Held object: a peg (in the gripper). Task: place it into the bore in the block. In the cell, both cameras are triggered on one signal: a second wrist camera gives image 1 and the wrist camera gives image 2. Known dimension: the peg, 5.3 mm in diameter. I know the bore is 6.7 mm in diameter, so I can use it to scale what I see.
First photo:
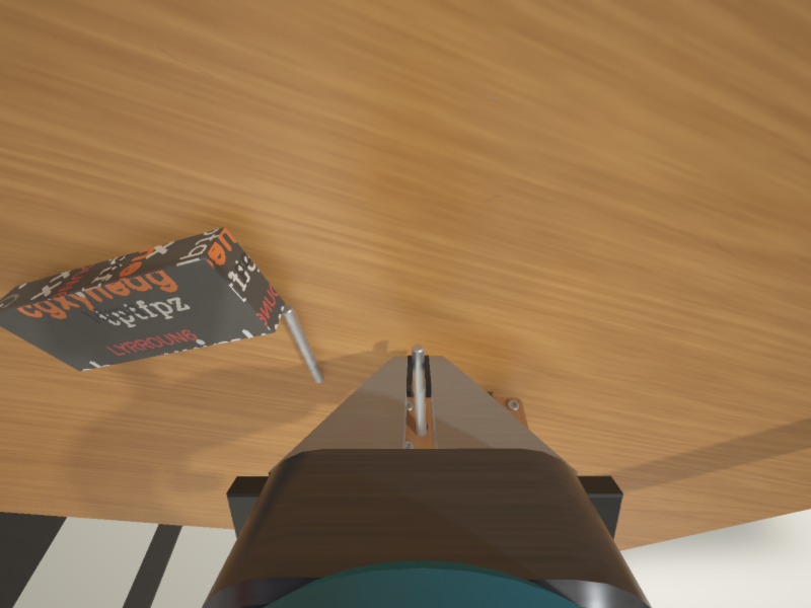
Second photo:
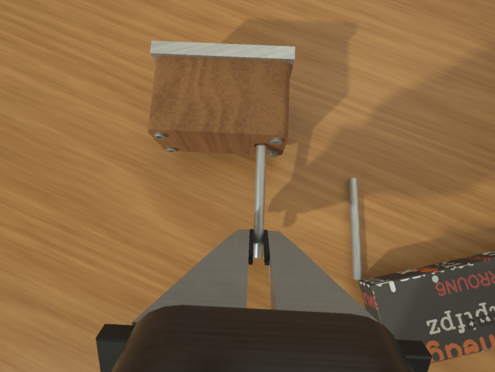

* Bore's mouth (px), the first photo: (421, 426)
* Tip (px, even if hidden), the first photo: (421, 432)
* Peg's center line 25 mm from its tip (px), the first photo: (419, 399)
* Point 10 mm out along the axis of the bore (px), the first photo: (421, 418)
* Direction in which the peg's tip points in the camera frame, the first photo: [0.05, 0.83, 0.56]
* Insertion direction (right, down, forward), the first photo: [0.04, 0.69, 0.72]
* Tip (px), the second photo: (261, 144)
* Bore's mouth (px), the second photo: (260, 145)
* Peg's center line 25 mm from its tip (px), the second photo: (259, 193)
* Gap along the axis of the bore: 0.6 mm
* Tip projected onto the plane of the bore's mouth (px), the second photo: (261, 143)
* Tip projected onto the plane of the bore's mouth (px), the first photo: (421, 432)
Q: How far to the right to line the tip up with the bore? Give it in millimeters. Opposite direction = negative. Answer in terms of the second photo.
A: -0.4
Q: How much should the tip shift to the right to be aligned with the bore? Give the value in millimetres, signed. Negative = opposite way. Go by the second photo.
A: -0.4
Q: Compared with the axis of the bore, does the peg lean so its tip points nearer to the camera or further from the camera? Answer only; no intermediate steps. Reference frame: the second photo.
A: Nearer
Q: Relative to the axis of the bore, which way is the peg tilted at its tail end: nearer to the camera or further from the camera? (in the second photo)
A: Further
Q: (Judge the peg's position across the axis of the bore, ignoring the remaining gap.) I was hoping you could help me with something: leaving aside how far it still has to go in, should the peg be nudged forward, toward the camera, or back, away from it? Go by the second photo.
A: back
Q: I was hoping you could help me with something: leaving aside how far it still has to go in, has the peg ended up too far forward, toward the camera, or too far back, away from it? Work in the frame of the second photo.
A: forward
